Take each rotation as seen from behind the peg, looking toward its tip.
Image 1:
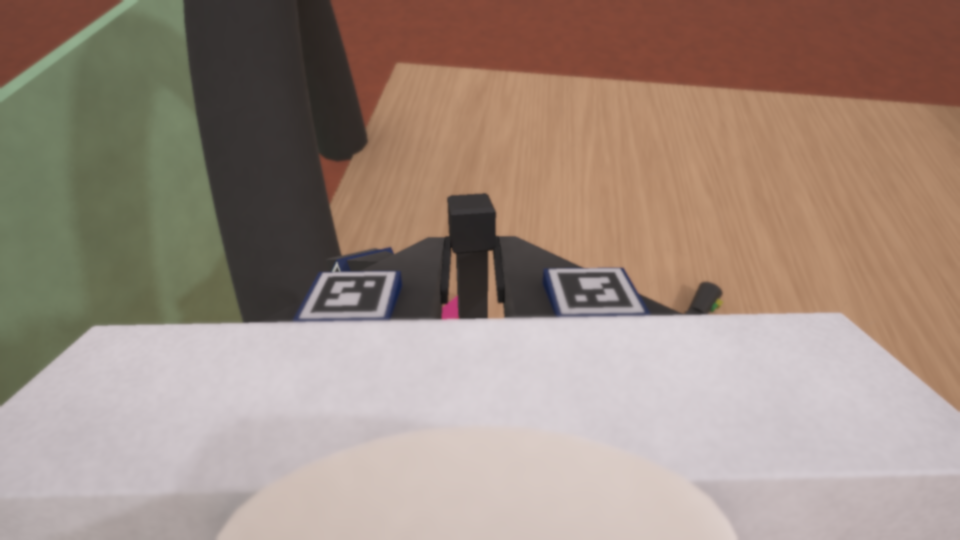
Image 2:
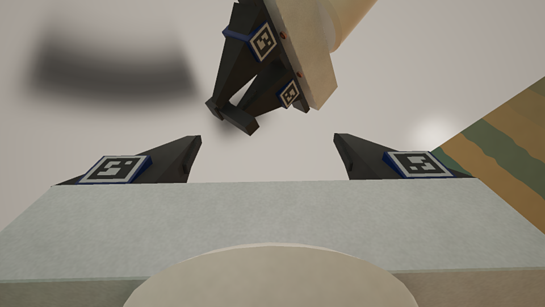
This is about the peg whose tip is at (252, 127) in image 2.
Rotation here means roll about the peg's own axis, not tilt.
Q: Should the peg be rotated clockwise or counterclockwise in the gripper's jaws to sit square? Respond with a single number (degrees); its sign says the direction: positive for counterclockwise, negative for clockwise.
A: -8
